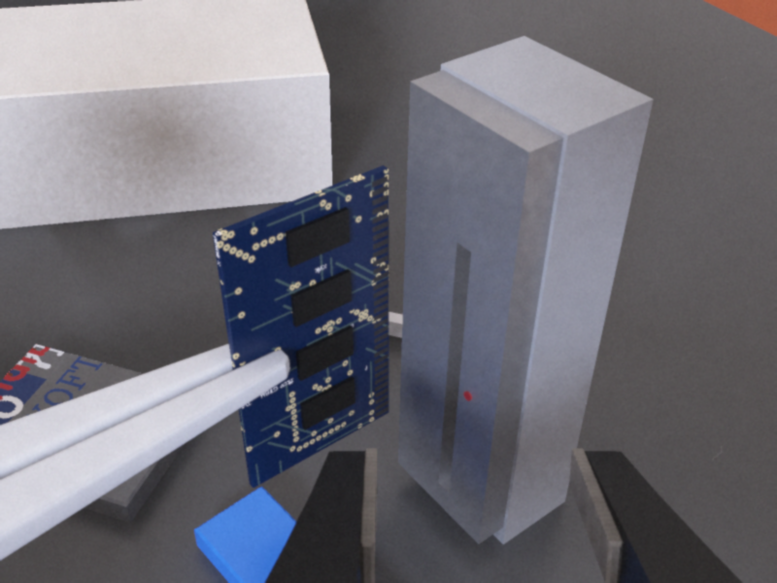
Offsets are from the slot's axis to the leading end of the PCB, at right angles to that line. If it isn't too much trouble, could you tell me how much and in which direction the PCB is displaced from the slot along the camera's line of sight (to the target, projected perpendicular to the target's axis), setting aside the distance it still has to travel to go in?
8.5 mm away from the camera
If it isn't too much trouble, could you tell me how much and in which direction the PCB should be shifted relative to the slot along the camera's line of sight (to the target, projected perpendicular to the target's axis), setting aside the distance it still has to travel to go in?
8.5 mm toward the camera
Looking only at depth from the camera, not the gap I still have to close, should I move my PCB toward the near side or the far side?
Toward the near side.
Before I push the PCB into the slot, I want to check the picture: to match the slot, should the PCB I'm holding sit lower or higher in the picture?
lower
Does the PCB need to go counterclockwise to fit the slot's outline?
No
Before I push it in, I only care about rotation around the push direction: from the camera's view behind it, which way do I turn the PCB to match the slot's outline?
Clockwise
